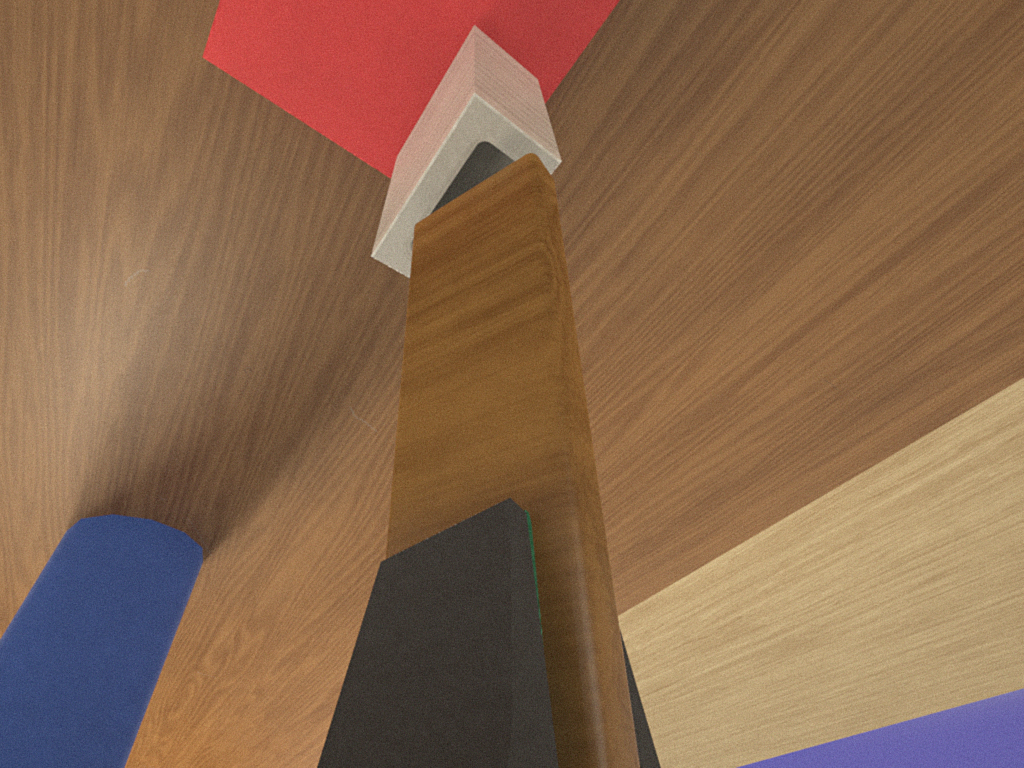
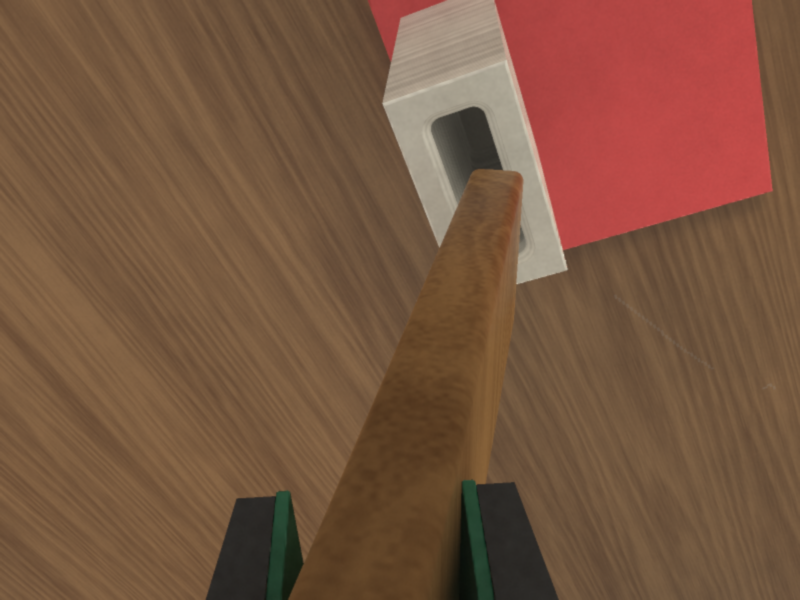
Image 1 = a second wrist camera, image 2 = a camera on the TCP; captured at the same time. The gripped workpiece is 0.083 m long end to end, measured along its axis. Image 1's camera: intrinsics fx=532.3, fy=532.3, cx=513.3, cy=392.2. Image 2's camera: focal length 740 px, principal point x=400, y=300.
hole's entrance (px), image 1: x=461, y=212
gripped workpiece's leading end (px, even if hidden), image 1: x=481, y=203
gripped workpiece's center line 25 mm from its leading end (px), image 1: x=484, y=310
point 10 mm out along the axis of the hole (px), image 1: x=460, y=238
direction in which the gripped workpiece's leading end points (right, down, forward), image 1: [-0.05, -0.83, 0.55]
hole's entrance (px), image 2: x=480, y=192
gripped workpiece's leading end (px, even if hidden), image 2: x=493, y=249
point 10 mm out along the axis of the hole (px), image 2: x=483, y=223
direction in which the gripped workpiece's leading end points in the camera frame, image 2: [0.22, -0.46, 0.86]
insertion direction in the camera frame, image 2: [0.05, -0.56, 0.83]
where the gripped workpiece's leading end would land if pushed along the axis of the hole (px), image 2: x=491, y=227
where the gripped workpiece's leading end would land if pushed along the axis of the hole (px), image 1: x=481, y=186

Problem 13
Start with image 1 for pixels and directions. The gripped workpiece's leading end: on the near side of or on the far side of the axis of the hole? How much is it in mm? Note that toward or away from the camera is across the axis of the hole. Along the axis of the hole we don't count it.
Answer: 5 mm to the near side

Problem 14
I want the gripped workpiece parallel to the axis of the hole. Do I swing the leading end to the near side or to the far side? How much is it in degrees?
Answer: 11° to the far side

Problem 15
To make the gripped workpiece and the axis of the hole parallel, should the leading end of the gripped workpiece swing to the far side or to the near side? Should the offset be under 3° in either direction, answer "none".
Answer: far side

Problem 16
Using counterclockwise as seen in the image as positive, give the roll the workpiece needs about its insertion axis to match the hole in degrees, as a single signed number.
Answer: 19

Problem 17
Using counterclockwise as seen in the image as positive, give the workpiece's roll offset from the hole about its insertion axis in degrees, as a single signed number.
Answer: -19

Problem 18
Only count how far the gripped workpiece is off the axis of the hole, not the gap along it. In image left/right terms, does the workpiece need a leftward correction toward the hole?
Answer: Yes

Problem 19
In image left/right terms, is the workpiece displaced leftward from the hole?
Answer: No

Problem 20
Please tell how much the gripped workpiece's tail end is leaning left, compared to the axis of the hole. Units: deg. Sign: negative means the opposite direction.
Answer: 0

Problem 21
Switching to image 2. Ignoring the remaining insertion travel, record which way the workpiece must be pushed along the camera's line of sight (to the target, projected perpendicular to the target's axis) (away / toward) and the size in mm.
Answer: Toward, 6 mm

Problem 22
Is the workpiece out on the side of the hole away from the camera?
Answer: Yes
